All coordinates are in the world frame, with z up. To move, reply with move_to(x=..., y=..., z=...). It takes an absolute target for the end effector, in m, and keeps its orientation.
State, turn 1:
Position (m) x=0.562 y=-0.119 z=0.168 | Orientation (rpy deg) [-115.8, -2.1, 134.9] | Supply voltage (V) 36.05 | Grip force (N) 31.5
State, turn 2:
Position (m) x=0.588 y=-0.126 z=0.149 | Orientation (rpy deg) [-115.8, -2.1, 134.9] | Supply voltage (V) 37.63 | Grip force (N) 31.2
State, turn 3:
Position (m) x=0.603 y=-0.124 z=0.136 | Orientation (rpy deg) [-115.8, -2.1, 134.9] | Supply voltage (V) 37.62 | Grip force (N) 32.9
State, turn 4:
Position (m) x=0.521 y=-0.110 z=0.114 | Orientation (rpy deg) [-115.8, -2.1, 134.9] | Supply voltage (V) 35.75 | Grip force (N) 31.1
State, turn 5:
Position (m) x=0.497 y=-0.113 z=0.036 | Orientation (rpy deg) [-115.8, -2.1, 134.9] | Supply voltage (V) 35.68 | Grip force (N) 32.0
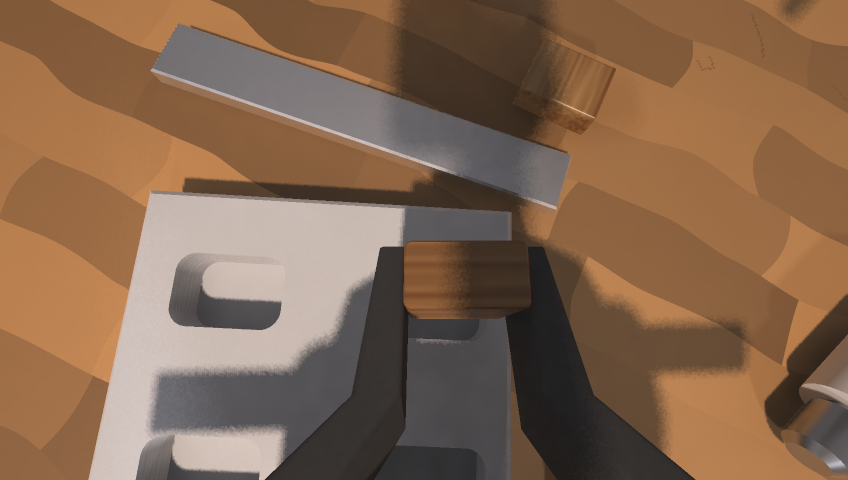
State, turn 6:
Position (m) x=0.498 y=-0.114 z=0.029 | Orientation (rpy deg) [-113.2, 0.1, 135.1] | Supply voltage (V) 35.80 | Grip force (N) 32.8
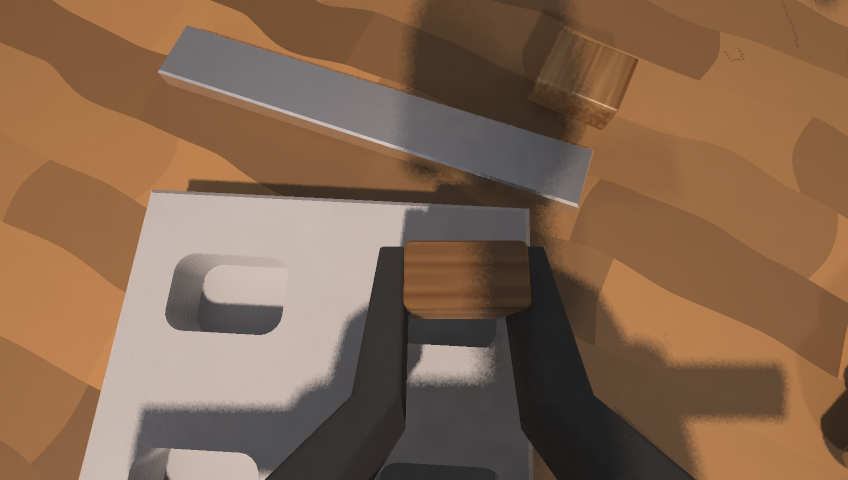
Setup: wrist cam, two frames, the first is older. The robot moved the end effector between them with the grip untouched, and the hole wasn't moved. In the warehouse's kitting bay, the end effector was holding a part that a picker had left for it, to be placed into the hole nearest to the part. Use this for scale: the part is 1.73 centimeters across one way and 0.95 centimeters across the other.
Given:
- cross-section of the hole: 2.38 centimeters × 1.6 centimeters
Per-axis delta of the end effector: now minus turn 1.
x=-0.064 y=0.005 z=-0.139

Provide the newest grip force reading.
32.8 N
